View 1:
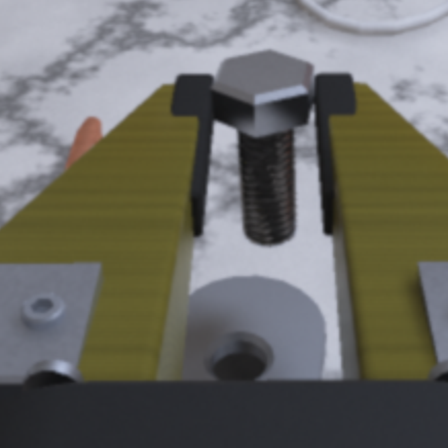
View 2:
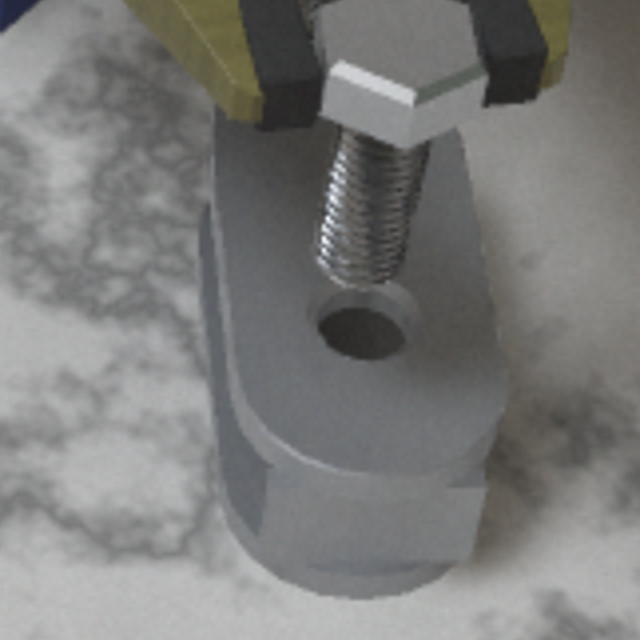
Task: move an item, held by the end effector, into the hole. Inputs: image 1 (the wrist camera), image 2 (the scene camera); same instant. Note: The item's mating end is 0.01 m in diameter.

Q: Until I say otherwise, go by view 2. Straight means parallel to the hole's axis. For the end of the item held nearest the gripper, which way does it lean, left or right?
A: right
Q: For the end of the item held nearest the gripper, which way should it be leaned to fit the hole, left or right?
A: left
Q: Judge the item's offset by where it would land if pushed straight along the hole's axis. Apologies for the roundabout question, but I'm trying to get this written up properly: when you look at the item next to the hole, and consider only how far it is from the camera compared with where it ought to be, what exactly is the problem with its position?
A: It's too close to the camera
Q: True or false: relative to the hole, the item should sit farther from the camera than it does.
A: True
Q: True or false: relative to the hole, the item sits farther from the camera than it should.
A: False
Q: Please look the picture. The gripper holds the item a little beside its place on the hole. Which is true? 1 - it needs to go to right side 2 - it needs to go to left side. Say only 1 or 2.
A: 1
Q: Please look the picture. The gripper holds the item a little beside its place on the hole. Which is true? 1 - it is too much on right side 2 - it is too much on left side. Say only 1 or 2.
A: 2
